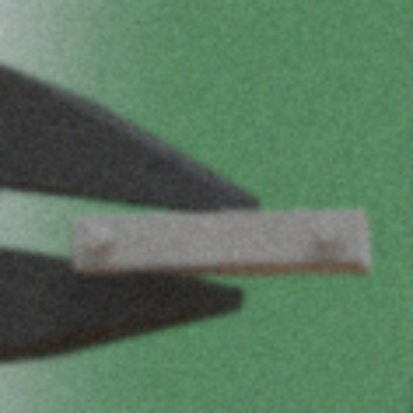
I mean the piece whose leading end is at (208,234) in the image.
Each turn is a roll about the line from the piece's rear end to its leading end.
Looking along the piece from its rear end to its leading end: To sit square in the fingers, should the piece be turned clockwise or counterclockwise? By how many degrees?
Counterclockwise, 11°
